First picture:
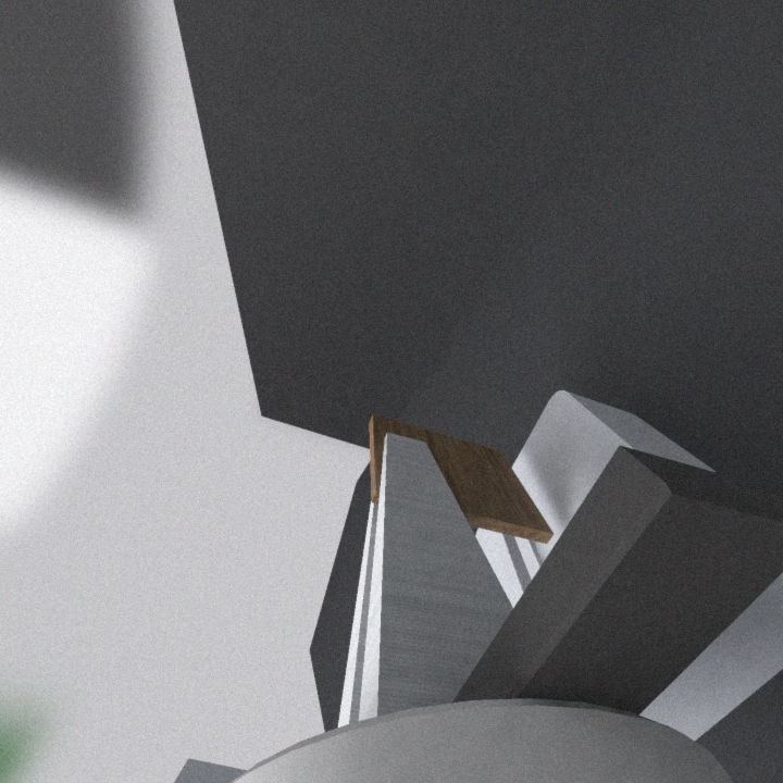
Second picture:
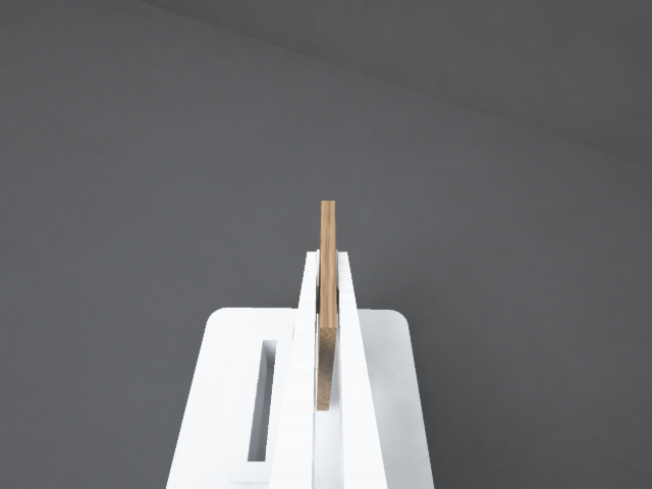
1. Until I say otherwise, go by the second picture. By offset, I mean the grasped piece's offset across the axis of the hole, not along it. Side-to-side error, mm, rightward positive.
25.1 mm

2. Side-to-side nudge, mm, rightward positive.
-25.1 mm

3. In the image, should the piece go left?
Yes

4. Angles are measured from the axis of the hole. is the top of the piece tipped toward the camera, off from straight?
yes

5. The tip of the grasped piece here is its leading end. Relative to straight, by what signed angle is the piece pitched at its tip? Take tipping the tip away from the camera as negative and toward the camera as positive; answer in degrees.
-5.8°

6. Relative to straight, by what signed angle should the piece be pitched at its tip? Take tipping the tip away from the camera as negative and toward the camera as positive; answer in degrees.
+5.8°

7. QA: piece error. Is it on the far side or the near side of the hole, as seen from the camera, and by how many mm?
Far side, 13.3 mm
